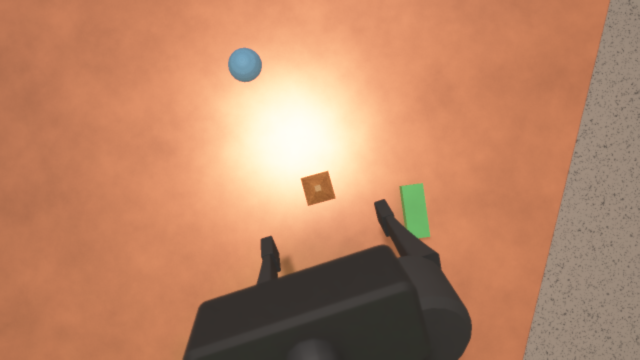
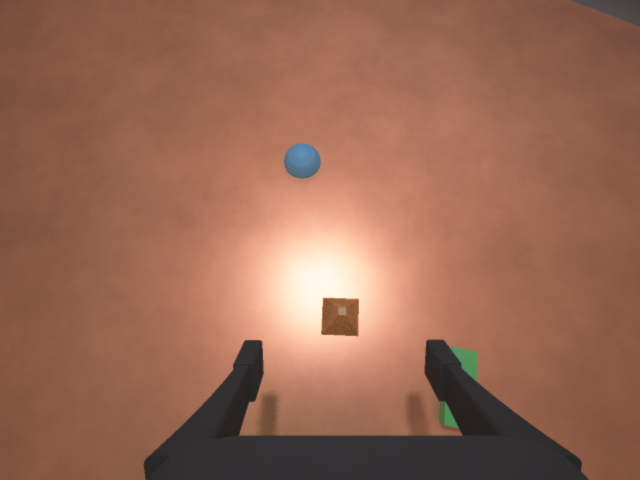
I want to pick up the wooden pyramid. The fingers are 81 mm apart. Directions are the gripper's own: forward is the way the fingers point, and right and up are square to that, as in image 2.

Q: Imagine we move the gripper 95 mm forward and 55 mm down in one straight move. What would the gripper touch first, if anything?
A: The table

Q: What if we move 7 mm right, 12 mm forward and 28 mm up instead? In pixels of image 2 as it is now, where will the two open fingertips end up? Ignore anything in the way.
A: [278, 295] and [434, 294]

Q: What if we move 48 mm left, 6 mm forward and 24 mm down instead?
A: [177, 394] and [329, 393]

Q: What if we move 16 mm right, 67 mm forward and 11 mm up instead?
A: [302, 291] and [420, 291]

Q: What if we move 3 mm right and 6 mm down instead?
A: [269, 367] and [430, 367]

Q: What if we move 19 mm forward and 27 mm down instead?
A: [270, 382] and [412, 382]

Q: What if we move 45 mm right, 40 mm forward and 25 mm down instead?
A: [346, 359] and [475, 359]

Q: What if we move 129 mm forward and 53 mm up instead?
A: [287, 220] and [382, 219]
